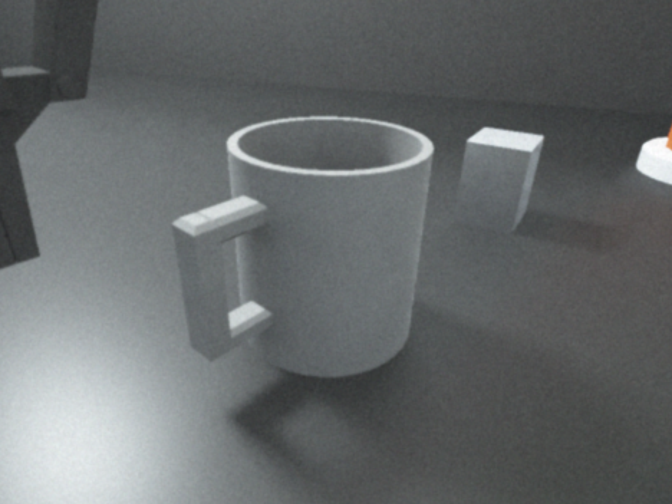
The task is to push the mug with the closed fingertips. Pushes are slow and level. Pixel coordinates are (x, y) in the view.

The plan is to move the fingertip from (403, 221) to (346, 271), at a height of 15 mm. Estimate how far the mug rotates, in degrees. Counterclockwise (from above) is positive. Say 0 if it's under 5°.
0
